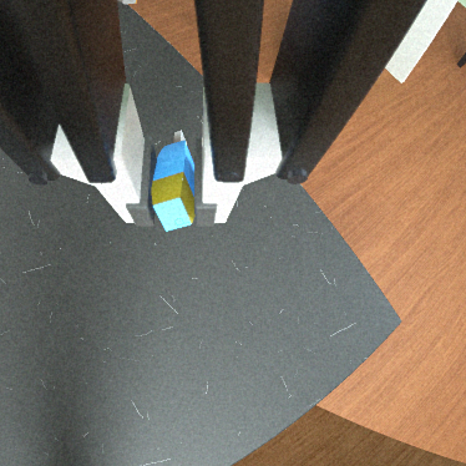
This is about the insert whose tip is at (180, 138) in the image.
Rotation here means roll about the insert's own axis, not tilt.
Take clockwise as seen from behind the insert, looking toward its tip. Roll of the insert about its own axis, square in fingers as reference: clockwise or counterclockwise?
Counterclockwise
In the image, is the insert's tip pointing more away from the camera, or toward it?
Away
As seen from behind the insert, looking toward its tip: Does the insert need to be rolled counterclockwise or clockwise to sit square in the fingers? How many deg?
Clockwise, 19 degrees
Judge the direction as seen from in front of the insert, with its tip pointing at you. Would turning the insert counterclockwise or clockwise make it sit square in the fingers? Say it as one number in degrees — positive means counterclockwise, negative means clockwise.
19
